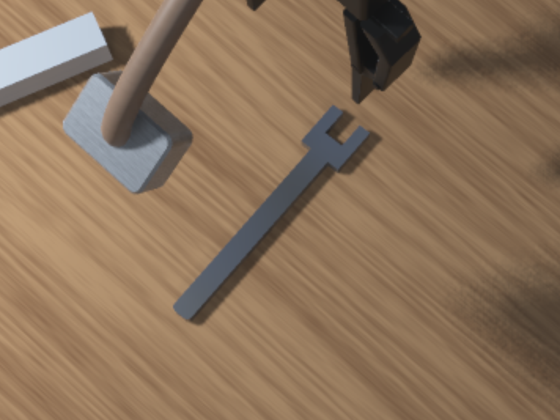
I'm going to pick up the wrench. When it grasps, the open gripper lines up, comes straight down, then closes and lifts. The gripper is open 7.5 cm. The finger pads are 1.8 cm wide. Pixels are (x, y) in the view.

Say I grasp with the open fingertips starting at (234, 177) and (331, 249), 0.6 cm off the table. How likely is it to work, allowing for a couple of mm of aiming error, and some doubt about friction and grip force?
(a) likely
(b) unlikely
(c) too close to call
c
